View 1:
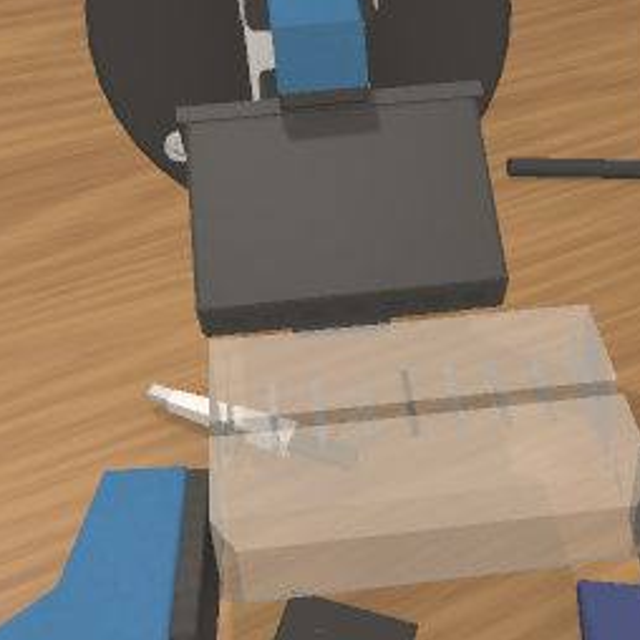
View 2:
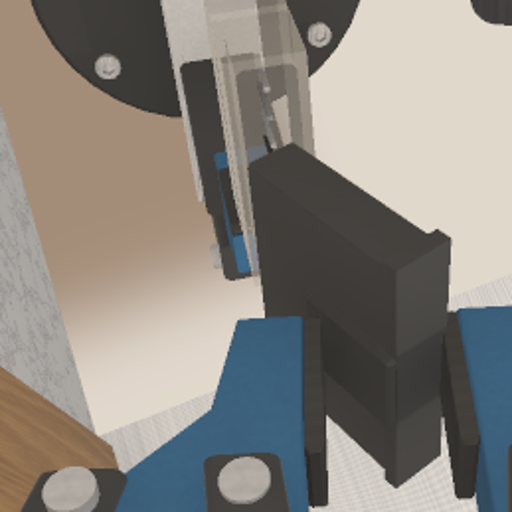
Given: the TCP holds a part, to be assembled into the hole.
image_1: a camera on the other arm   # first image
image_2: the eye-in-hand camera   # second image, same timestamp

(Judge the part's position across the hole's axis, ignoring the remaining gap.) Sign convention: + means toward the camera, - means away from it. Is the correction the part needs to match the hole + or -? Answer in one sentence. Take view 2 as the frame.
The correction is +.
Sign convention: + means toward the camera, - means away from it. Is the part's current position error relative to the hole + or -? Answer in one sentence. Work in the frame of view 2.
The error is -.
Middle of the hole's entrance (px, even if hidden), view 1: (402,363)
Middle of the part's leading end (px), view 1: (354,309)
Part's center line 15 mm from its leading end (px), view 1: (340,187)
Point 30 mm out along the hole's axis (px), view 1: (368,195)
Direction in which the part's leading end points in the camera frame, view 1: [0.13, 0.90, -0.41]
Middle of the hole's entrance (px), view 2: (278,178)
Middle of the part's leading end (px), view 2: (280,260)
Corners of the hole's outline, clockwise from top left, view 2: (234,72), (296,62), (315,267), (263,277)
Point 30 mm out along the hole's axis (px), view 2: (328,342)
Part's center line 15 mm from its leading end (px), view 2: (360,325)
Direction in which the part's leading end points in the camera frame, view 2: [-0.65, -0.46, 0.60]
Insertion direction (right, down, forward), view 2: [-0.24, -0.61, 0.75]
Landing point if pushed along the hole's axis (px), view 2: (265,203)
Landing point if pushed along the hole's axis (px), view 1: (366,383)
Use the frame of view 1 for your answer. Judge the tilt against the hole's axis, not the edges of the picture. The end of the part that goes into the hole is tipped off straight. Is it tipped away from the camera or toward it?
away
